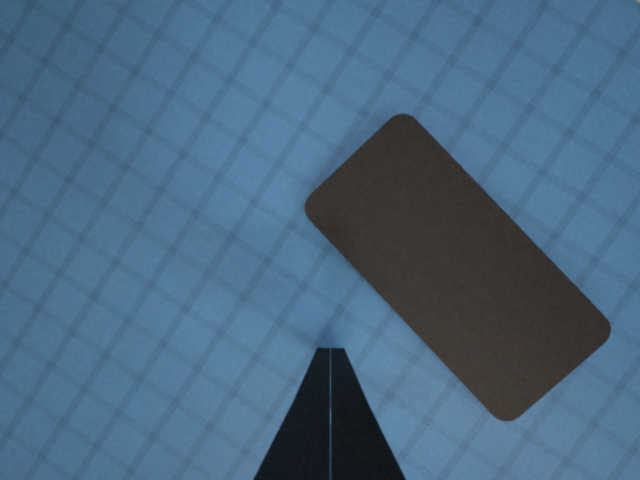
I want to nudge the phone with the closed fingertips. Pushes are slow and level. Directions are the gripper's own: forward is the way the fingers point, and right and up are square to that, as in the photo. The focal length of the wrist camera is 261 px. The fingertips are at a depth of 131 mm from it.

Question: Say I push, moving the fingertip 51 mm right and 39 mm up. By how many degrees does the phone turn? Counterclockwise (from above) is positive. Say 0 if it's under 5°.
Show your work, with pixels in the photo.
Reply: The push goes from (330, 354) to (433, 277).
In the photo, it goes mostly right.
The center of mass is at (450, 266).
The push's line passes through the center of mass.
Pushing right, through the center of mass, slides it with almost no turn.
Answer: 0

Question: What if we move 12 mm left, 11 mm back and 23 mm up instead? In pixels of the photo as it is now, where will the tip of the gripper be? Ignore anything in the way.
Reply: (304, 315)

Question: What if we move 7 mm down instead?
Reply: (330, 367)

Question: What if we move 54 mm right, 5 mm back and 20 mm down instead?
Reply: (444, 404)
